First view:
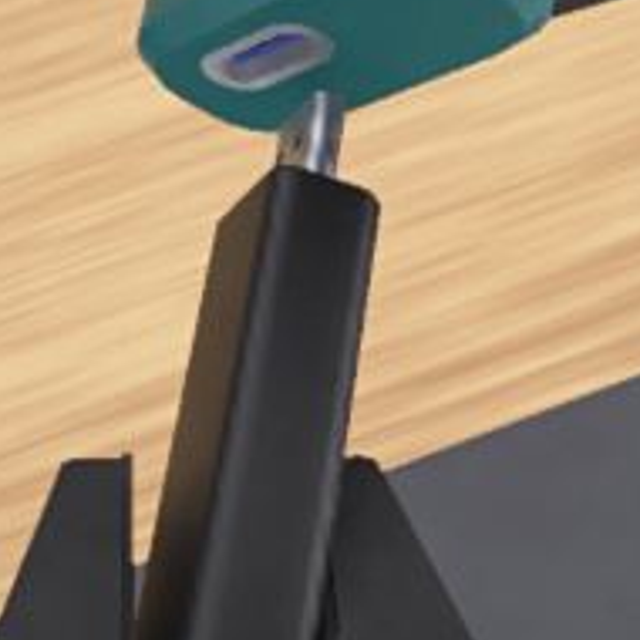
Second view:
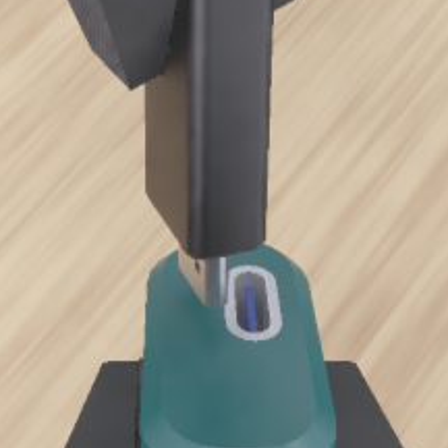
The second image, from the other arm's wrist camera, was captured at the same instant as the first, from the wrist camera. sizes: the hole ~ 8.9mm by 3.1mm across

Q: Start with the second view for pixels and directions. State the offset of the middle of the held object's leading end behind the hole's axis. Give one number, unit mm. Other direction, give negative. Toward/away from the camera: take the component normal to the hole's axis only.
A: -0.3
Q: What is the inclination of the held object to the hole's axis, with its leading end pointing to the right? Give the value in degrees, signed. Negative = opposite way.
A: 0.2
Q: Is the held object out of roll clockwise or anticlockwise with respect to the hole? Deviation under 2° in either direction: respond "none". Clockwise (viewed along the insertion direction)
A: anticlockwise
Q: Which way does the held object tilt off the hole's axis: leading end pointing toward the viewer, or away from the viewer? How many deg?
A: 2.6° toward
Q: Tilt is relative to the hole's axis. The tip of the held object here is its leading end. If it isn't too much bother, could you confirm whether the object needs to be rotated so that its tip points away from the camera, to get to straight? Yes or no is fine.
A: Yes
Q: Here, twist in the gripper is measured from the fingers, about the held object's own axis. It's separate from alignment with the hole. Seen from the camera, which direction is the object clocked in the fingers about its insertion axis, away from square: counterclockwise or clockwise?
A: clockwise
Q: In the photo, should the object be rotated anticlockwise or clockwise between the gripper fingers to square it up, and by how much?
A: It should be rotated 16.0° anticlockwise between the fingers.
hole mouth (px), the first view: (266, 57)
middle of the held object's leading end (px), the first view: (313, 113)
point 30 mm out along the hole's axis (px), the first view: (189, 512)
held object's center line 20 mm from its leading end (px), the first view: (261, 404)
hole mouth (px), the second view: (251, 301)
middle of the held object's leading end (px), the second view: (202, 284)
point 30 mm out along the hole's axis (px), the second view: (261, 8)
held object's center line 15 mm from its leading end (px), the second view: (204, 140)
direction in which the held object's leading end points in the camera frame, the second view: [0.00, 0.95, 0.33]
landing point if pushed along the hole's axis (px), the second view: (202, 301)
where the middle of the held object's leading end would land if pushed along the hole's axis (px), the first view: (317, 86)
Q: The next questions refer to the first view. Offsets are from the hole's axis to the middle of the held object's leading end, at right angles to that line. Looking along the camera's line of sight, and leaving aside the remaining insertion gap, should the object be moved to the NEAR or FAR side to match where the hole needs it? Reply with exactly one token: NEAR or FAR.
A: NEAR
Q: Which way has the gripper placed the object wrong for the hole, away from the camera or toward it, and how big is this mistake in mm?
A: Away from the camera, 2.8 mm.
